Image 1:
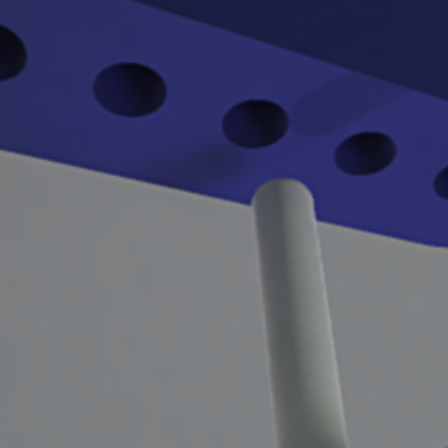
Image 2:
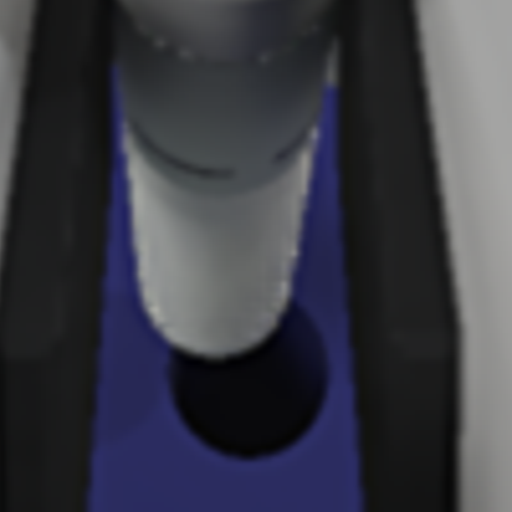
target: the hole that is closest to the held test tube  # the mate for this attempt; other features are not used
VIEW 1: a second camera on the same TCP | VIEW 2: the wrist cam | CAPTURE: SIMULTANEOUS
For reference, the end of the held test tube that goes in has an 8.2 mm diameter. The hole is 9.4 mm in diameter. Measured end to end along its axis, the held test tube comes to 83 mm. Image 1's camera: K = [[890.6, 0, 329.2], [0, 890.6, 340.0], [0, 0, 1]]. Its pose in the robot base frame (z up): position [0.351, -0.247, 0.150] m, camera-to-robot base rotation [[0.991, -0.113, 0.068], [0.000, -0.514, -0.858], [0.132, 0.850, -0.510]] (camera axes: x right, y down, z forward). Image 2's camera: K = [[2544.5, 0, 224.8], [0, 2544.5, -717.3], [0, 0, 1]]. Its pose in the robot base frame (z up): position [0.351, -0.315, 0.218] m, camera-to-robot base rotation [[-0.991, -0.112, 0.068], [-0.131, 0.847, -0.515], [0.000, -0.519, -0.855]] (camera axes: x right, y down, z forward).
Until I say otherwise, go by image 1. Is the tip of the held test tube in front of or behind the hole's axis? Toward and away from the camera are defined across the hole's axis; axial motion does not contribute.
Behind
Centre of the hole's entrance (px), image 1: [255, 124]
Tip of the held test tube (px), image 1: [281, 196]
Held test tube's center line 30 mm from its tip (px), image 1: [305, 392]
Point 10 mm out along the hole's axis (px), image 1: [262, 179]
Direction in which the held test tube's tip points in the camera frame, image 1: [-0.12, -0.85, 0.51]
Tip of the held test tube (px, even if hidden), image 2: [215, 277]
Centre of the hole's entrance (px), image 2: [248, 371]
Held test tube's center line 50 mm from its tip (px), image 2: [223, 32]
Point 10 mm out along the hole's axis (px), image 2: [250, 343]
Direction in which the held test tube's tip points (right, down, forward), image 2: [-0.01, 0.52, 0.85]
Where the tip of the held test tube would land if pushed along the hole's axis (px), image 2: [215, 312]
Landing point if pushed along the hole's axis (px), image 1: [273, 137]
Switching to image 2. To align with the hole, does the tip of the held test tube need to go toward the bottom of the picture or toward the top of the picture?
Down
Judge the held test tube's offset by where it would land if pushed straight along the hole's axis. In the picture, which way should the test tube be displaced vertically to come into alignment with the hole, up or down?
Down
